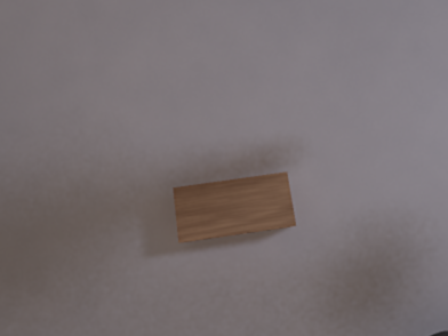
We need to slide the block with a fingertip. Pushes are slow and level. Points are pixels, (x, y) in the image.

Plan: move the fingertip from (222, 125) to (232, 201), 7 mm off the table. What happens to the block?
It slides along with almost no turn.
